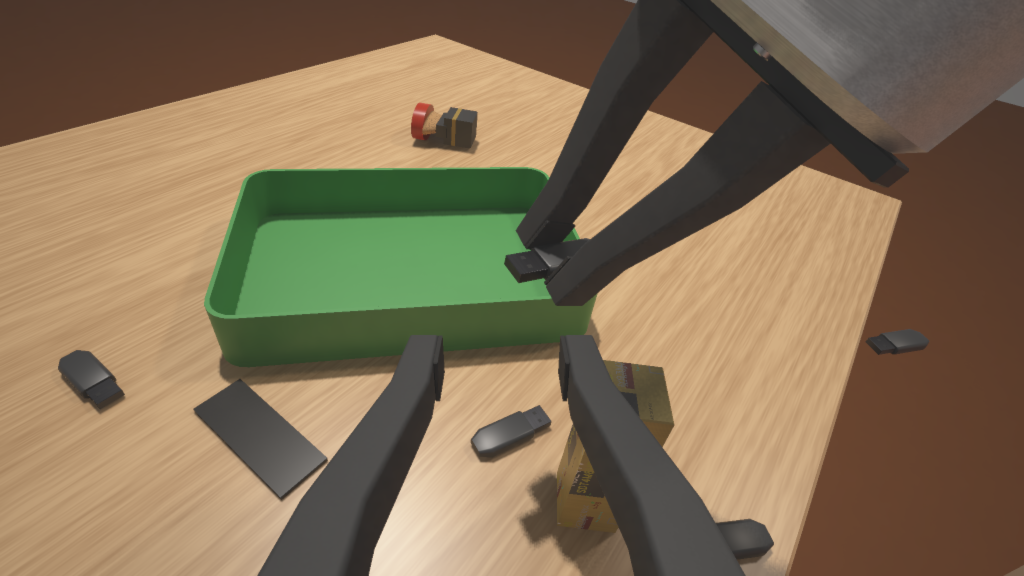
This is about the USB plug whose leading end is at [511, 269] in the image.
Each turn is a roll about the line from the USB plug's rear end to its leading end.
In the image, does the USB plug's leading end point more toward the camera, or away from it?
toward

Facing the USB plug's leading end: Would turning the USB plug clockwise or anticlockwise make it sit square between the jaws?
clockwise

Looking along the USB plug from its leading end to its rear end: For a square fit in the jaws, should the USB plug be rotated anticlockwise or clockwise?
clockwise

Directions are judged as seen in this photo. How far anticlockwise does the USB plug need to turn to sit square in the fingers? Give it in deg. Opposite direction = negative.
-13.5

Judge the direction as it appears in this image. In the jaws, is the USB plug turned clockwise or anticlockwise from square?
anticlockwise
